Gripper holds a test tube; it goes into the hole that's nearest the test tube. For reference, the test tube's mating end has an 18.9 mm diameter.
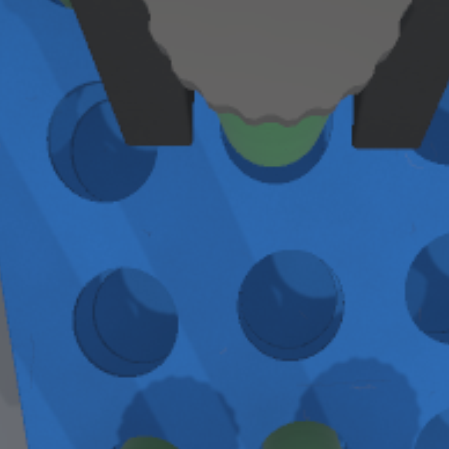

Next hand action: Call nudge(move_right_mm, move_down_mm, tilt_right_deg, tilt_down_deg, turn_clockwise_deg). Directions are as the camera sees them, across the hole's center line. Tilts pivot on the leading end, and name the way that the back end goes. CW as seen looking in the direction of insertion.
nudge(0.6, 0.0, 0, 0, 0)

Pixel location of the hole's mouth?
(275, 123)

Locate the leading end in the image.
(273, 110)

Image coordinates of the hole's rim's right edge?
(332, 123)

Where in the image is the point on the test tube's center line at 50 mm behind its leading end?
(273, 75)

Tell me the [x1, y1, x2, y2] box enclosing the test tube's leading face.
[226, 58, 319, 161]

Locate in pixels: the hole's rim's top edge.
(276, 60)

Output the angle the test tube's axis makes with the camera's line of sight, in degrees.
5.1°

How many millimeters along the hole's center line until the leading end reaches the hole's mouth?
Can't tell exactly from nearly end-on: probably 18 to 45 mm. A look from the side would settle it.

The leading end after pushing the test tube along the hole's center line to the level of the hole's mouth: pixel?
(272, 123)

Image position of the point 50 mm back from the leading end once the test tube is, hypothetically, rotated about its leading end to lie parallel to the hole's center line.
(273, 75)
